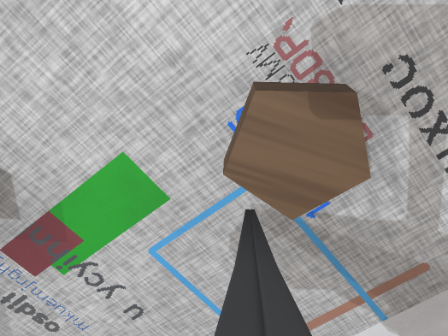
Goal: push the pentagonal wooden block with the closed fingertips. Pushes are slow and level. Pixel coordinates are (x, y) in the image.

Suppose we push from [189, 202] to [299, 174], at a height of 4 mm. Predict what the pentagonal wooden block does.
It slides, and turns counterclockwise by about 25° (seen from above).
